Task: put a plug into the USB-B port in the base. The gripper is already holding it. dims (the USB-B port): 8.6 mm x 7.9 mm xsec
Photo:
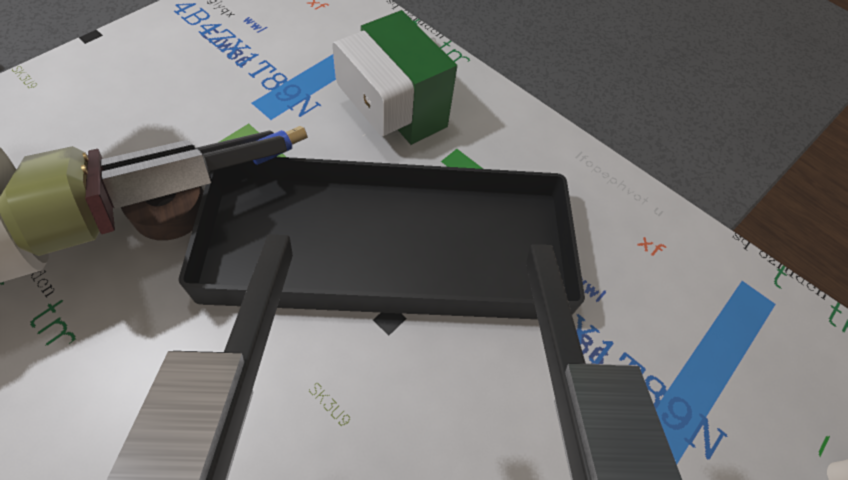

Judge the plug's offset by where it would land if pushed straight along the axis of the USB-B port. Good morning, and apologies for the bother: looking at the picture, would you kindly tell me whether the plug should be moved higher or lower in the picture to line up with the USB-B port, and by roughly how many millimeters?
Higher, by 1.3 mm

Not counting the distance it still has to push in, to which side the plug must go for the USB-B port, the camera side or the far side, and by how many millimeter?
To the camera side, 5.0 mm.

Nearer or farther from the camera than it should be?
farther
